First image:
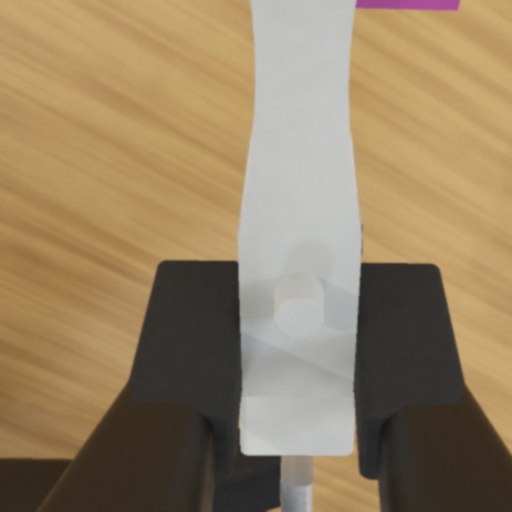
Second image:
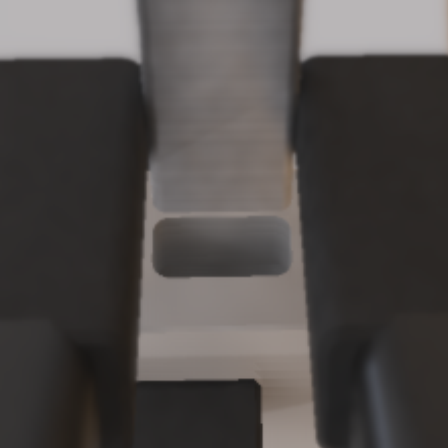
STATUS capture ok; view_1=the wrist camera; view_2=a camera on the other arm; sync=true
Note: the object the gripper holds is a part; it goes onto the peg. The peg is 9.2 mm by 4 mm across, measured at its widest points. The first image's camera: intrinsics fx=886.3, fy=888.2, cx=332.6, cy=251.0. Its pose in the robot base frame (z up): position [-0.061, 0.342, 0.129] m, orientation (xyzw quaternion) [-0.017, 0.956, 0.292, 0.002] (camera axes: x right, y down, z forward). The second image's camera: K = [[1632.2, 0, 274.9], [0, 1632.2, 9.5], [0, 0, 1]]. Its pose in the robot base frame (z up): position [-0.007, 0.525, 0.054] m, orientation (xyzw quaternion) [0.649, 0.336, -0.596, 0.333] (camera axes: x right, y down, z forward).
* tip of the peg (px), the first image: (297, 458)
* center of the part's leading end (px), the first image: (297, 402)
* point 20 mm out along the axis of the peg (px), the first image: (298, 333)
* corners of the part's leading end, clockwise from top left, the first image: (249, 353), (347, 354), (353, 457), (240, 456)
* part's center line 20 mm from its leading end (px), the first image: (299, 264)
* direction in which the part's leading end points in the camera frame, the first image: [-0.03, 0.84, 0.54]
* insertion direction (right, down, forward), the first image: [-0.03, 0.84, 0.54]
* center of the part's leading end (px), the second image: (222, 246)
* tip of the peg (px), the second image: (222, 184)
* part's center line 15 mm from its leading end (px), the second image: (223, 327)
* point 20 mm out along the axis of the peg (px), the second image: (223, 304)
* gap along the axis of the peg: 10 mm
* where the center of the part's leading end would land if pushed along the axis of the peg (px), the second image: (221, 184)
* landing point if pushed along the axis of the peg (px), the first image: (297, 458)

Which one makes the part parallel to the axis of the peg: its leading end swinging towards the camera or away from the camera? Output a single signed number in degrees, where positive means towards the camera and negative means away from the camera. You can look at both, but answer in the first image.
0

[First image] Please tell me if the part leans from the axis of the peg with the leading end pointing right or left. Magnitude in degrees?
0 deg

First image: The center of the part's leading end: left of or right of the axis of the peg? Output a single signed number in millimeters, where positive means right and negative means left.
0

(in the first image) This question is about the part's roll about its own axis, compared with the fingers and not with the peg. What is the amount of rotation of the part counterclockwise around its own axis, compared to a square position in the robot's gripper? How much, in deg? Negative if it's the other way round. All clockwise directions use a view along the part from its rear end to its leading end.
0
